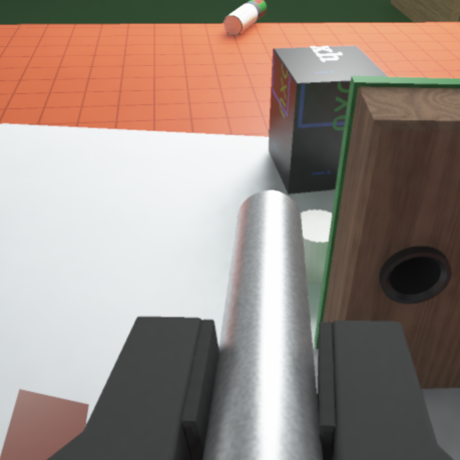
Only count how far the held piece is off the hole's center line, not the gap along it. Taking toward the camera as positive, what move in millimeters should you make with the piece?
-42 mm

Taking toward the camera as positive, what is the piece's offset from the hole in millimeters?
42 mm

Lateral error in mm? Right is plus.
-31 mm

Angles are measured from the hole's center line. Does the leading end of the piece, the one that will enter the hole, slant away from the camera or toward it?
away

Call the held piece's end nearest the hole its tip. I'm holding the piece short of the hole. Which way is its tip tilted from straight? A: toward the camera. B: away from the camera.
B
